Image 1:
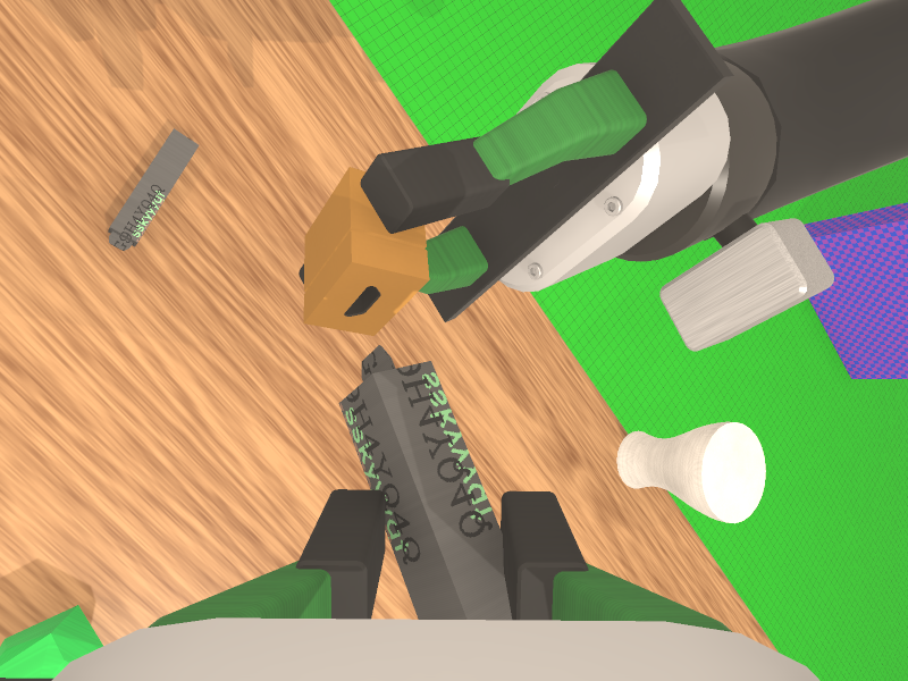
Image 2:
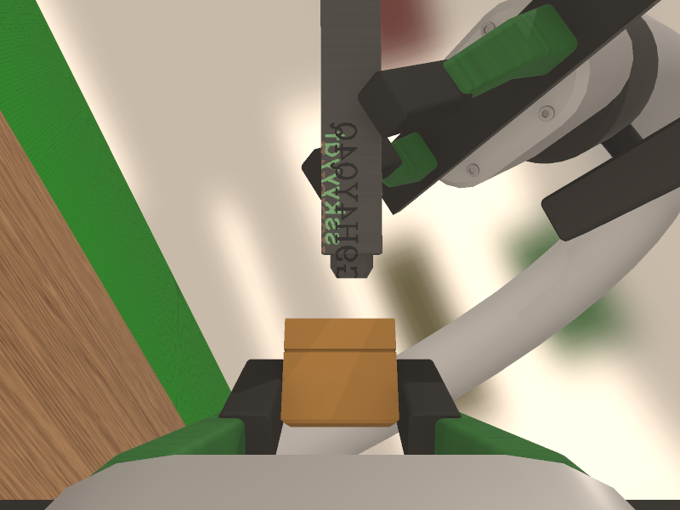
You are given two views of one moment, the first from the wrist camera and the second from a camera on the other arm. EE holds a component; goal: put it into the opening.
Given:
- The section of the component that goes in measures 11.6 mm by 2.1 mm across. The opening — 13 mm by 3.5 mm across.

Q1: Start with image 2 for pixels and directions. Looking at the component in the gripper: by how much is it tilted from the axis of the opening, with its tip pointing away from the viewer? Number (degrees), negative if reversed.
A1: 20
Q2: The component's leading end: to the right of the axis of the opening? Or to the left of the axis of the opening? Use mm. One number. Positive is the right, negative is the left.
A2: 3.2
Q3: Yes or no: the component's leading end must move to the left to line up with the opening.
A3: yes
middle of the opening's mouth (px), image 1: (364, 302)
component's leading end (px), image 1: (373, 352)
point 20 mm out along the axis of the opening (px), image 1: (367, 390)
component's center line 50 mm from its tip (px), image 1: (469, 601)
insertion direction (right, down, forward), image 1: [-0.09, -0.89, 0.44]
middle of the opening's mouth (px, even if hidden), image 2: (340, 326)
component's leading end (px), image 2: (351, 278)
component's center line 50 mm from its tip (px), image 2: (350, 92)
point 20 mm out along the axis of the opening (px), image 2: (340, 254)
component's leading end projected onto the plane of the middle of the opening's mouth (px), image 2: (352, 326)
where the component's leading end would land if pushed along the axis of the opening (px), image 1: (370, 295)
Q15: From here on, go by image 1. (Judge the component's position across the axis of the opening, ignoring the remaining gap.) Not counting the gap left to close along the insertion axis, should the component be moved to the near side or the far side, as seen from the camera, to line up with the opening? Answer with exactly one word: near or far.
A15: far
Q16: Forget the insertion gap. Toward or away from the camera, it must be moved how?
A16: Away from the camera
